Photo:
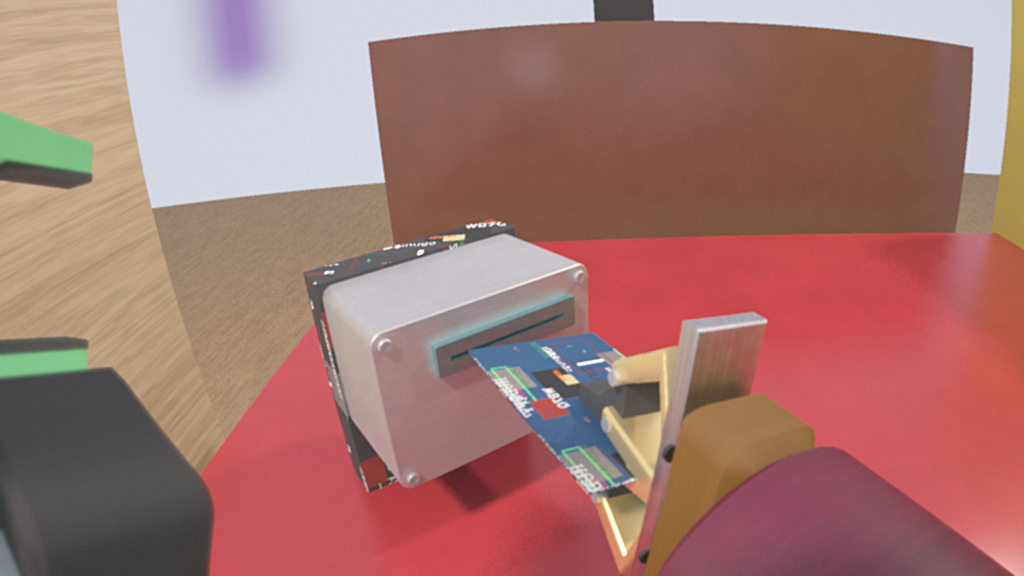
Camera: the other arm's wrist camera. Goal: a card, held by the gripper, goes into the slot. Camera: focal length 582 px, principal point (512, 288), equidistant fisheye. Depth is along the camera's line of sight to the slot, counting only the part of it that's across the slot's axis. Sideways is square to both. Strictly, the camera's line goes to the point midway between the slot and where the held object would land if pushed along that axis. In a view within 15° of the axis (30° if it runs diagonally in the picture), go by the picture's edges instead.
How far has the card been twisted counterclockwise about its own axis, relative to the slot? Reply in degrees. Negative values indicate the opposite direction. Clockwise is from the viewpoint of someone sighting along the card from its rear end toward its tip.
-8.7

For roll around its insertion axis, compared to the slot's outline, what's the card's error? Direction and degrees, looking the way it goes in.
Clockwise 8.7°

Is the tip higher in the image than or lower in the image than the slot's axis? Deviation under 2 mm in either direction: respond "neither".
higher

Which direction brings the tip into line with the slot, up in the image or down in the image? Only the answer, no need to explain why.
down

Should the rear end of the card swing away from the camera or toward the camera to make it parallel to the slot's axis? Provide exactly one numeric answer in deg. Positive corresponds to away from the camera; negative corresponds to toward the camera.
7.1

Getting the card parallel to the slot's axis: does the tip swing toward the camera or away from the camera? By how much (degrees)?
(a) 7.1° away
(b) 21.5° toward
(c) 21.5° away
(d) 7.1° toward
d

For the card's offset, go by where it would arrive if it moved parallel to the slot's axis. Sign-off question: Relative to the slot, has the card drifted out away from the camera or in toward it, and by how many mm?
Out away from the camera, 1.2 mm

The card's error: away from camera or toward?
Away from the camera.

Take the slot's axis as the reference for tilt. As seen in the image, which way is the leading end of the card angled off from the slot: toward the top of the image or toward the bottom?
top

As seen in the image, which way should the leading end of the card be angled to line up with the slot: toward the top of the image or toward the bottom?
bottom

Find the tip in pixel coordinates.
(533, 341)

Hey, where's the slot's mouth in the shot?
(510, 335)

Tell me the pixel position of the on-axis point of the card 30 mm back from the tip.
(572, 377)

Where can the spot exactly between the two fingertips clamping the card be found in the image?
(595, 398)

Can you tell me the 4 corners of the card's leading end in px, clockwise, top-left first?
(471, 349), (590, 332), (589, 334), (471, 351)

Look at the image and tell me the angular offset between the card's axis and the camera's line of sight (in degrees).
37.5°

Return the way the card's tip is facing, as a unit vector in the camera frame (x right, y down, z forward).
[-0.42, -0.34, 0.84]

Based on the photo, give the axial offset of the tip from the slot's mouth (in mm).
11.9 mm

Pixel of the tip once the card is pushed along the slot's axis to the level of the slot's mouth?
(516, 331)
